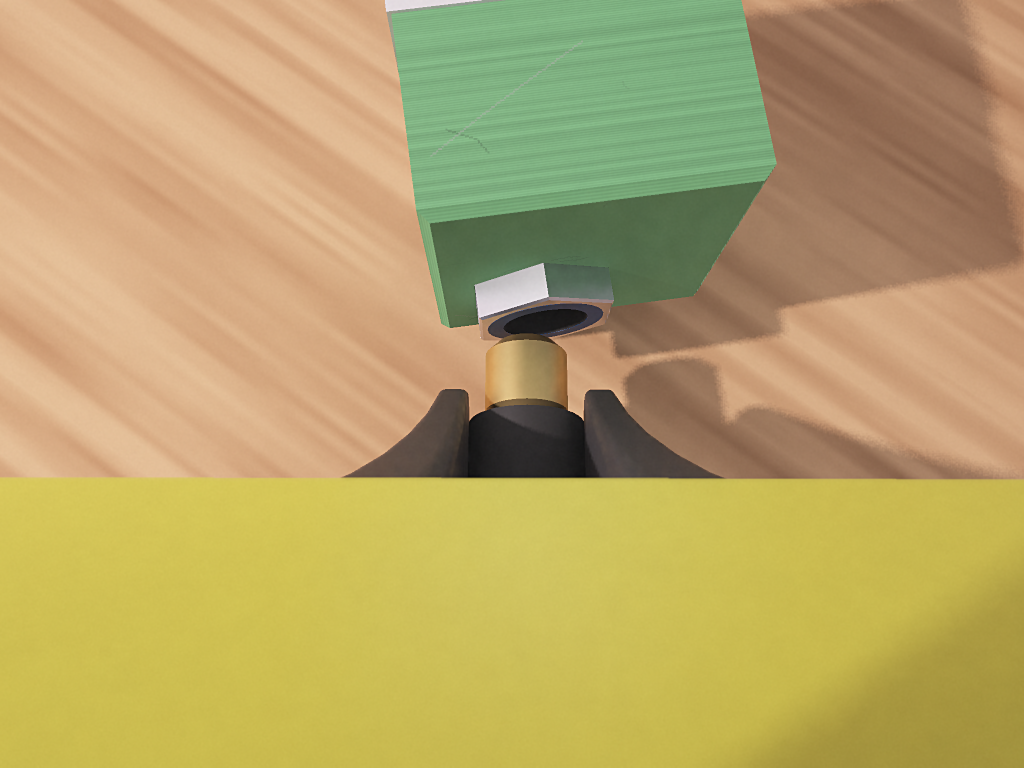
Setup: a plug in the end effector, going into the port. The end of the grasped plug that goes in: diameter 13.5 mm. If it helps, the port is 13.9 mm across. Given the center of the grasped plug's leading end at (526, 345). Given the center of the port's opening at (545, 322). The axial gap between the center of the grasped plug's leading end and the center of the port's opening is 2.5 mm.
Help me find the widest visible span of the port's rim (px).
85

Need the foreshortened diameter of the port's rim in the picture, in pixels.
23

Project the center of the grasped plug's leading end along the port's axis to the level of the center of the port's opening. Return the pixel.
(524, 330)

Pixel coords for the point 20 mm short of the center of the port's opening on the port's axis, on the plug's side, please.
(563, 442)

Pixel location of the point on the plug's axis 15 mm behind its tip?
(526, 430)

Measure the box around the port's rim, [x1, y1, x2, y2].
[503, 308, 587, 335]

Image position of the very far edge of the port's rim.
(546, 333)

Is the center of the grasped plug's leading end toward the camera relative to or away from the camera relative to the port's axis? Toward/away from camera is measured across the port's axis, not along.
away

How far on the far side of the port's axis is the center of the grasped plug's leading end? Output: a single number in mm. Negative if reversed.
+3.1

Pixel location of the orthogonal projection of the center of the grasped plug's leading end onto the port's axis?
(547, 336)

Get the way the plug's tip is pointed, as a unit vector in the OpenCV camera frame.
[0.00, -0.93, 0.37]

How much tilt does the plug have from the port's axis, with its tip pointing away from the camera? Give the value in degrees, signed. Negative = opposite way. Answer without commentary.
+9

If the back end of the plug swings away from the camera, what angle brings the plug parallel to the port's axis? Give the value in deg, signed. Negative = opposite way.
+9

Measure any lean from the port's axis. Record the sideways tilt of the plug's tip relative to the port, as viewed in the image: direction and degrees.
Right, 7°

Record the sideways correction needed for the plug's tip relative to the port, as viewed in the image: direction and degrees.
Left, 7°
